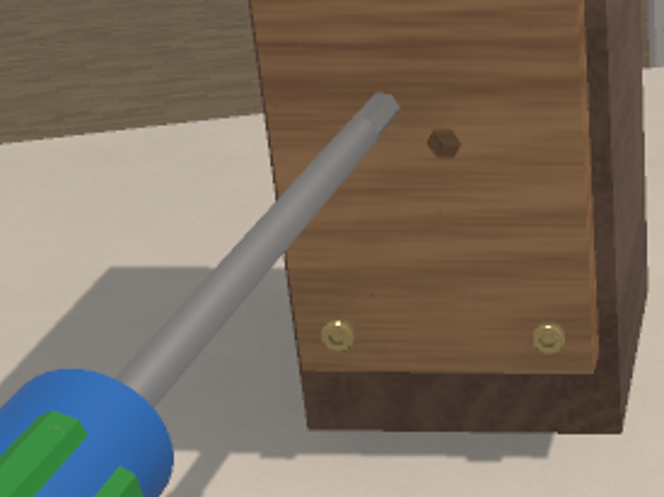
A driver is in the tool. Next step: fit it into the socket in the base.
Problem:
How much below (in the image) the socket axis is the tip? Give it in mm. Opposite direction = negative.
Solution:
-4.8

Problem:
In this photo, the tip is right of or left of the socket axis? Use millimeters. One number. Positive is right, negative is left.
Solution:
-6.7

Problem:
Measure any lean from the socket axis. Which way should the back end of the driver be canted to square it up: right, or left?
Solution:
It should be canted right.

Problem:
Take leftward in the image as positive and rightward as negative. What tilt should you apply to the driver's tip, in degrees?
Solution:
3.0°

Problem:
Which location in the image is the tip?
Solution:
(385, 106)

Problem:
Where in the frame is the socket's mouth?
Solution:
(443, 143)

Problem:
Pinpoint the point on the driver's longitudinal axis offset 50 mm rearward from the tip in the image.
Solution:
(235, 277)

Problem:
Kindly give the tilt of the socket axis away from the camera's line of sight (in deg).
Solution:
22.7°

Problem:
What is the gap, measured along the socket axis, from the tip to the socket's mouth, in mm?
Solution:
0.2 mm

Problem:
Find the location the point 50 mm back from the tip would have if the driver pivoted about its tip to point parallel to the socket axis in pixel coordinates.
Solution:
(263, 275)

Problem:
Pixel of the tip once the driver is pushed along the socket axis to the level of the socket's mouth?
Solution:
(385, 105)
